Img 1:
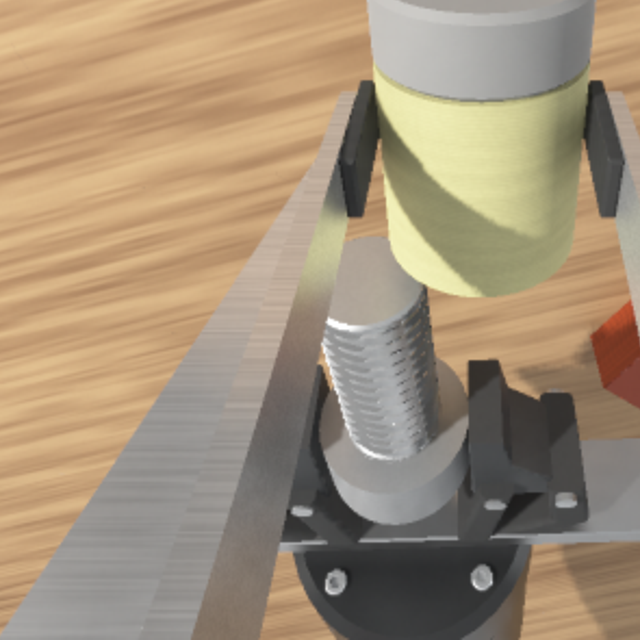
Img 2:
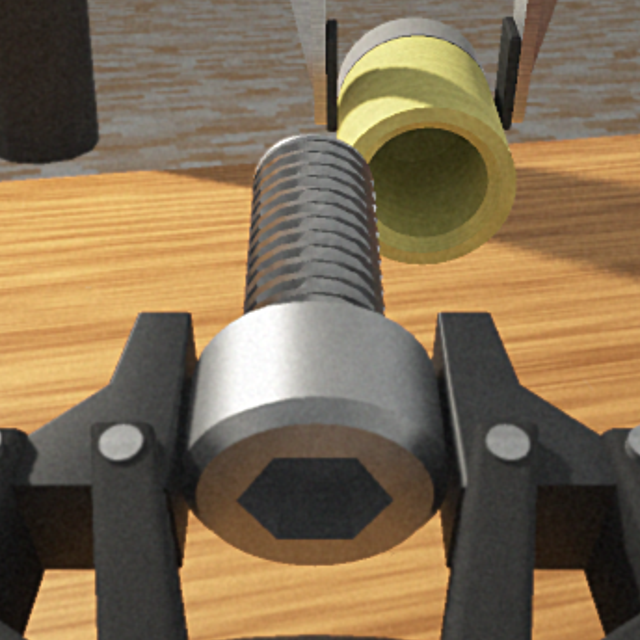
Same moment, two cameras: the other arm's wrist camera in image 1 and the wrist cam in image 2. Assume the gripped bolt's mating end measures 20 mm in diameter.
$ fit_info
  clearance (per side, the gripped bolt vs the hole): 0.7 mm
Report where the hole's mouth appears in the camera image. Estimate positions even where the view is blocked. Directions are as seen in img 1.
[481, 229]
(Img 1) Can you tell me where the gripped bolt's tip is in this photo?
[366, 278]
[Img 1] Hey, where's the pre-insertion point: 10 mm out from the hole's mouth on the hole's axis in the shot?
[481, 272]
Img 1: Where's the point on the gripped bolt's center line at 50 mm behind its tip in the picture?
[397, 426]
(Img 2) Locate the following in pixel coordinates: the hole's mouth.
[426, 190]
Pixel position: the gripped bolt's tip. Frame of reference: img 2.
[312, 182]
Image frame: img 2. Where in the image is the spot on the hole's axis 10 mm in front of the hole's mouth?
[431, 219]
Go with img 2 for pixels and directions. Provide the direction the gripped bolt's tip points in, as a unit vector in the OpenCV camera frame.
[0.00, -0.66, 0.75]
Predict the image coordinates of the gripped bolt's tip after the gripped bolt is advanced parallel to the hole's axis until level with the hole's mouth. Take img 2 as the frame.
[313, 164]
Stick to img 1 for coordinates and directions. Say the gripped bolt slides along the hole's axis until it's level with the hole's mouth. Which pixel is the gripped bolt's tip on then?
[362, 249]
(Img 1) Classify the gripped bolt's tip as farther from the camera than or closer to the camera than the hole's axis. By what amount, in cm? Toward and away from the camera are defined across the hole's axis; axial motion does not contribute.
closer, 0.28 cm
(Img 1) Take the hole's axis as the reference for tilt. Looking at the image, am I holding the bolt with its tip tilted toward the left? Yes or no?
Yes
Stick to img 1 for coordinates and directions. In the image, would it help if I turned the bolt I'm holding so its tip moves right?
Yes
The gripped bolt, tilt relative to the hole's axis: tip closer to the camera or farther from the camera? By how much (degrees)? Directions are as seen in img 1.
closer, 7 degrees
